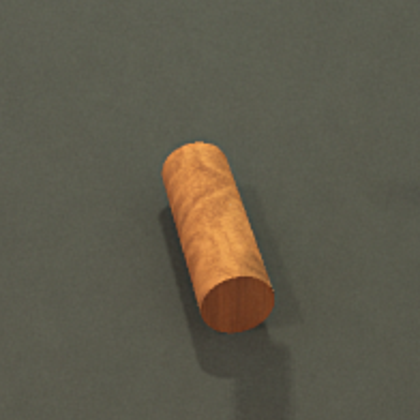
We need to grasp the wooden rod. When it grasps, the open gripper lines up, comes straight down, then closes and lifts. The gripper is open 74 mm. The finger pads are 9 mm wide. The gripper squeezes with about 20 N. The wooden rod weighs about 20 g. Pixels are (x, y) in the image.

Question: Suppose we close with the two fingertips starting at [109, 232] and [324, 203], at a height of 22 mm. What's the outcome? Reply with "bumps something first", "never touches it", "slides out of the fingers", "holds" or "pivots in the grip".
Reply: slides out of the fingers
